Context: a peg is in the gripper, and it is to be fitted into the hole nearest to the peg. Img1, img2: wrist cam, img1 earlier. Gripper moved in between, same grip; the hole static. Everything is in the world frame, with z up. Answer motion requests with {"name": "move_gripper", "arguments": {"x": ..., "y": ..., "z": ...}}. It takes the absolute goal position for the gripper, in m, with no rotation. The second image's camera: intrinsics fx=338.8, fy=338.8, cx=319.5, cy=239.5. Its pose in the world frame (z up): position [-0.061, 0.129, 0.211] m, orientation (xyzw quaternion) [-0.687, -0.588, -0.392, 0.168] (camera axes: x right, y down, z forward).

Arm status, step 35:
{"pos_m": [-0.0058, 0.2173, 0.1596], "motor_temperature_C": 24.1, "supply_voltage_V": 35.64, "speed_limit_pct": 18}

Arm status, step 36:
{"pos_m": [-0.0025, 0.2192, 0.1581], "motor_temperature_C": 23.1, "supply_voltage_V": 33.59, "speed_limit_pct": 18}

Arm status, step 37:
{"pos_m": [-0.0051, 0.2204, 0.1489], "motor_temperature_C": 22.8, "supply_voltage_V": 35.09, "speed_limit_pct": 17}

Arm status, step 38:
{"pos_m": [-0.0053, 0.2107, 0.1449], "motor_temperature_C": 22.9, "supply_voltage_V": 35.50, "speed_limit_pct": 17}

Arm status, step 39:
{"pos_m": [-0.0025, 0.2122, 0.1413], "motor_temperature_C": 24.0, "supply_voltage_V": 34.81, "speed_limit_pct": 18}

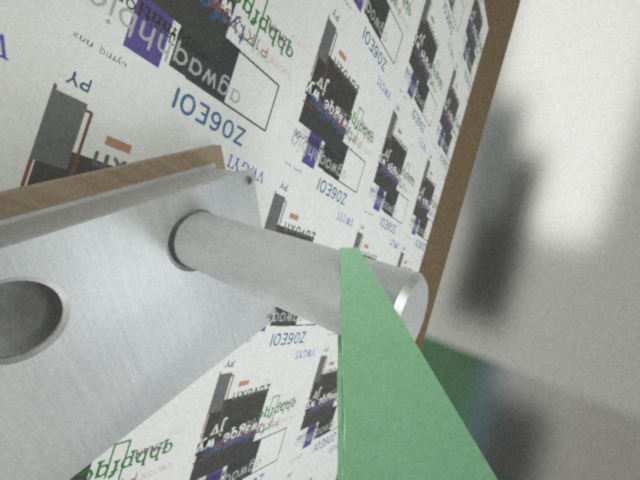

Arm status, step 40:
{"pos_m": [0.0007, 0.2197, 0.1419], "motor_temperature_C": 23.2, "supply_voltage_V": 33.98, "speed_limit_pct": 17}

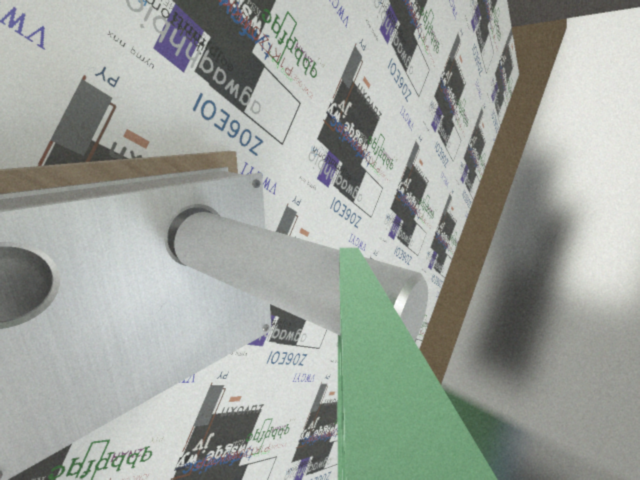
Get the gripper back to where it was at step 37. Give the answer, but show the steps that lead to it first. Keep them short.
Now at [0.0007, 0.2197, 0.1419]
Move by [-0.0058, 0.0007, 0.0070]
x: 0.0007 - 0.0058 = -0.0051
y: 0.2197 + 0.0007 = 0.2204
z: 0.1419 + 0.0070 = 0.1489
Answer: {"name": "move_gripper", "arguments": {"x": -0.0051, "y": 0.2204, "z": 0.1489}}
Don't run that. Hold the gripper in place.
{"name": "move_gripper", "arguments": {"x": 0.0007, "y": 0.2197, "z": 0.1419}}
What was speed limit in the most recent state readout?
17%
